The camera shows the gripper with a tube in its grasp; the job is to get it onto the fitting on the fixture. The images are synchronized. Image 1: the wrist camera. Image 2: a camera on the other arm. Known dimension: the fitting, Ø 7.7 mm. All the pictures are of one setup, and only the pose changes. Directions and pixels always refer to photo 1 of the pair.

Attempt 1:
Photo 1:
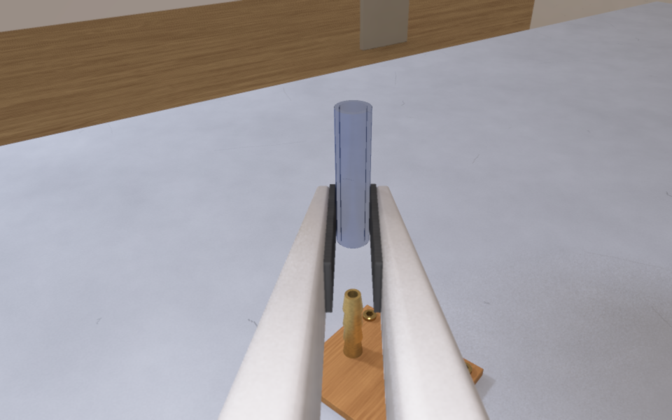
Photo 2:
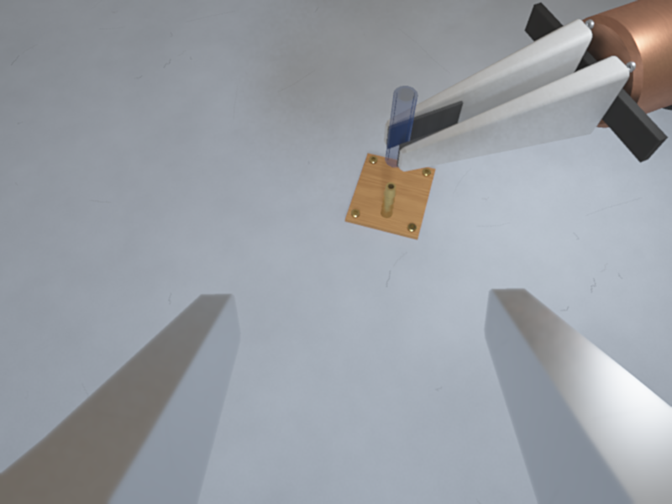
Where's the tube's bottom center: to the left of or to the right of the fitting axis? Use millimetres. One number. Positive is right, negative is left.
0

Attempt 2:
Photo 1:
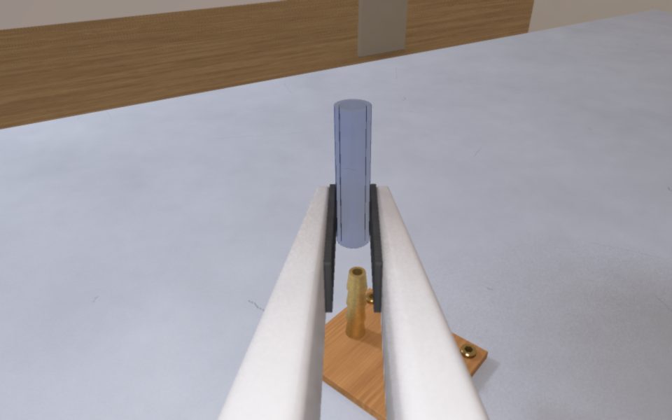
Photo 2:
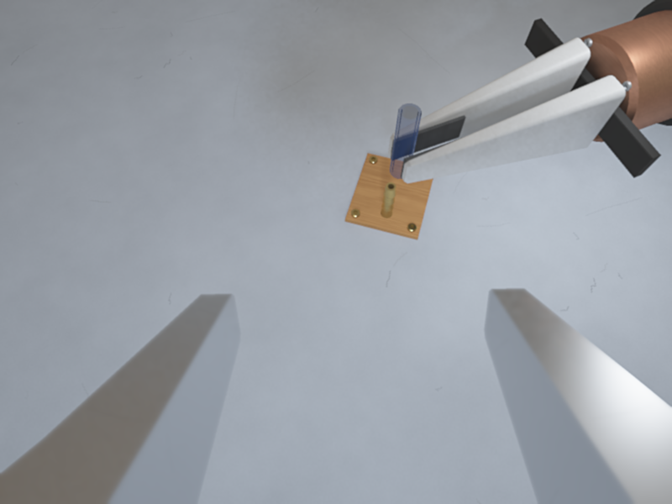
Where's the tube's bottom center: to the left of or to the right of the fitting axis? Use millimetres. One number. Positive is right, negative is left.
-2

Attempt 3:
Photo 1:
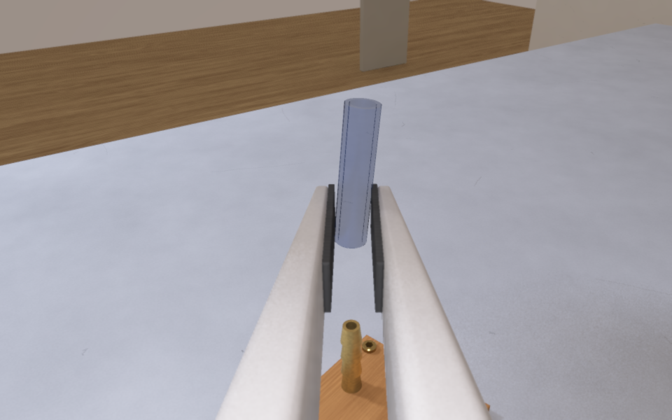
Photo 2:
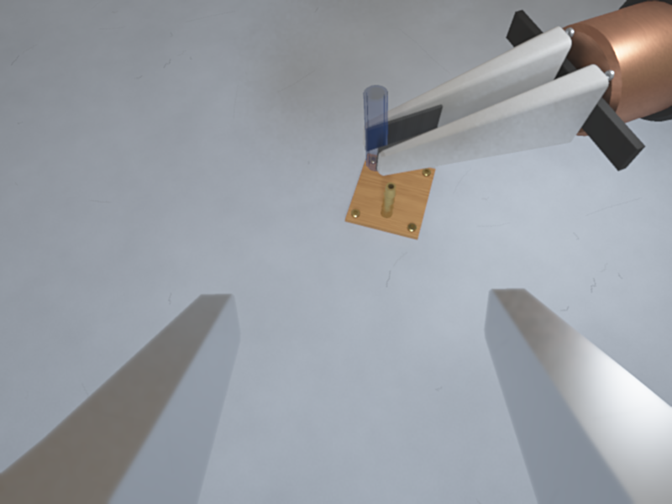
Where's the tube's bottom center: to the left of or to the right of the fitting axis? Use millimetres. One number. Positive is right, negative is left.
0

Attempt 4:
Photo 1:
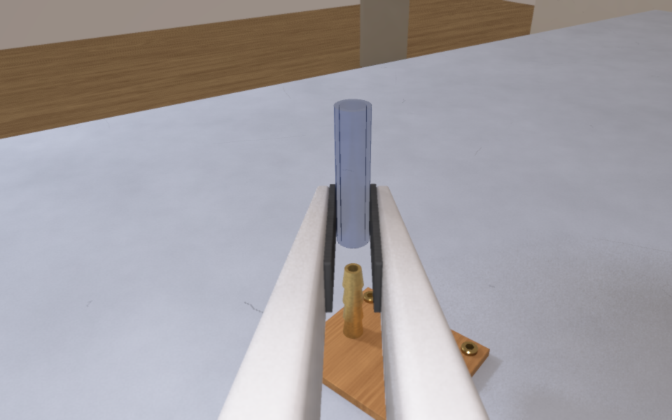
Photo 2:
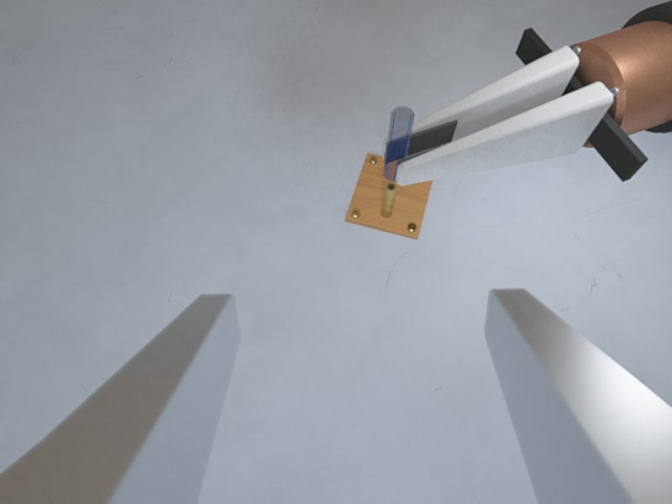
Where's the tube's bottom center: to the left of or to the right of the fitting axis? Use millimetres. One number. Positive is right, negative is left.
0
